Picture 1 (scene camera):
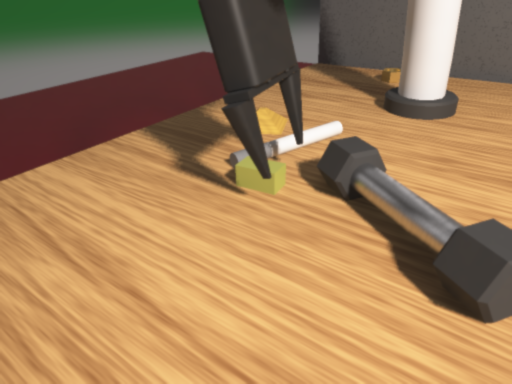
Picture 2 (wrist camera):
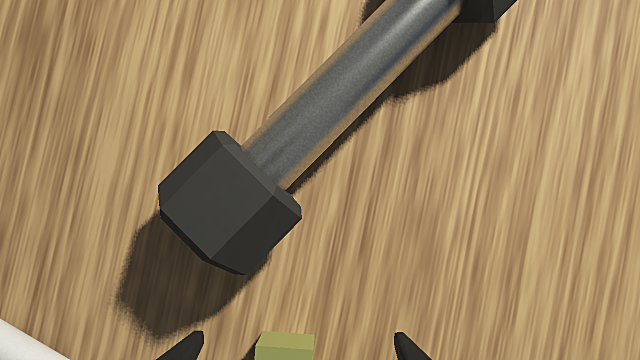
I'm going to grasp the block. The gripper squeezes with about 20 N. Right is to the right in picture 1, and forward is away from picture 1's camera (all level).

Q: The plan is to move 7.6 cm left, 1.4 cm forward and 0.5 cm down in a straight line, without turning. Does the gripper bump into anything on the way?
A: No.
